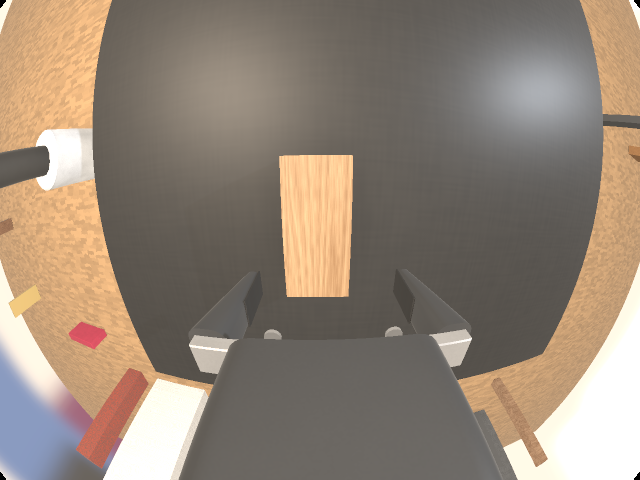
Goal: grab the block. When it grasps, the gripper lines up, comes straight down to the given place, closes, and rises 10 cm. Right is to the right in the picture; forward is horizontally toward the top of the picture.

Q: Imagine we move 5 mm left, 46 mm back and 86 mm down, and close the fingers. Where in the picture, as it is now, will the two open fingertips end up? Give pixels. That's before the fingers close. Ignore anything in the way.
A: [281, 280] and [356, 279]

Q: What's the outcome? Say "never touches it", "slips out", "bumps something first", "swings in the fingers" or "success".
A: success

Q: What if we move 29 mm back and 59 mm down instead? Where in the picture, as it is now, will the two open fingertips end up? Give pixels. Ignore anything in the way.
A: [281, 278] and [369, 276]

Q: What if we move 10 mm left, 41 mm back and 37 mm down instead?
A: [264, 307] and [359, 306]

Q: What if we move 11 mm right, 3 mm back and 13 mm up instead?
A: [279, 303] and [421, 298]

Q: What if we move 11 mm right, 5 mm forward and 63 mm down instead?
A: [295, 234] and [386, 233]

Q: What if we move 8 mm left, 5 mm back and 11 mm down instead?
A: [253, 279] and [374, 278]

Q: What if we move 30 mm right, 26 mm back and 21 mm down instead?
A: [320, 302] and [423, 297]

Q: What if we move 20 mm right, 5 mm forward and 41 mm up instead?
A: [291, 329] and [470, 316]

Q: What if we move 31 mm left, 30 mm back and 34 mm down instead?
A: [233, 294] and [329, 295]
